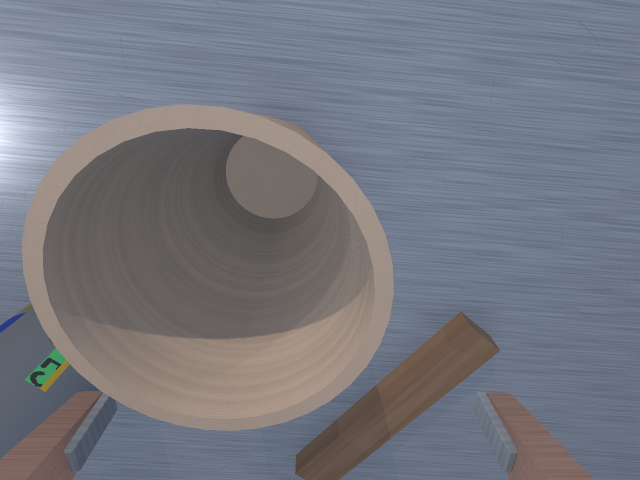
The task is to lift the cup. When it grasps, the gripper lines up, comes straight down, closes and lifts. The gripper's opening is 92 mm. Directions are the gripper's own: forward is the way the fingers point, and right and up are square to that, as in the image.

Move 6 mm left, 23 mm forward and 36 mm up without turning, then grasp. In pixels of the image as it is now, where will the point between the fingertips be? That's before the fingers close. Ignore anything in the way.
(279, 237)

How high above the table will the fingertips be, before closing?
71 mm

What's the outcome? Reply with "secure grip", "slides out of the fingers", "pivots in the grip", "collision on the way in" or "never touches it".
secure grip

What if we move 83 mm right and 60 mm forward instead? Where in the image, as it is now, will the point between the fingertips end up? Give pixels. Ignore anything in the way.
(505, 287)

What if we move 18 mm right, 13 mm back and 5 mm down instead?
(374, 461)
